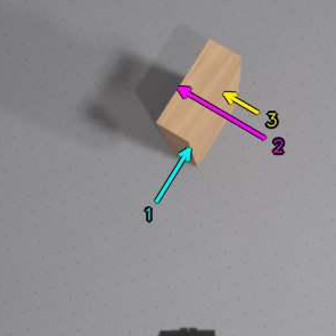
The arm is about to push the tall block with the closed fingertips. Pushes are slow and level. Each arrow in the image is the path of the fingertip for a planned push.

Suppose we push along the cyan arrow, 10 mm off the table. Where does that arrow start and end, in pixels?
From [156, 201] to [188, 149]

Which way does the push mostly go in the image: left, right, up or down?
up

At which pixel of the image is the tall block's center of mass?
[202, 111]

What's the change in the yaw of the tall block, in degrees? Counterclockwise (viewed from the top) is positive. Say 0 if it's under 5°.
0
